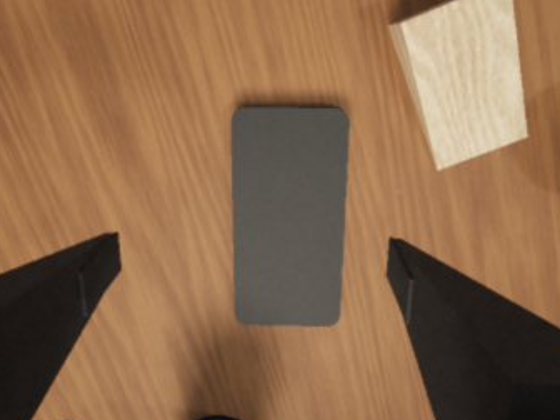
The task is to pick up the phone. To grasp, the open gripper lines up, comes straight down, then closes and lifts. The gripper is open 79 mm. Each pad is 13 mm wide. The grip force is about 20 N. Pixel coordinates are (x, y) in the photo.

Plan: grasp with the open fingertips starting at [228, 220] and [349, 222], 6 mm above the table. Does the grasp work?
Yes.
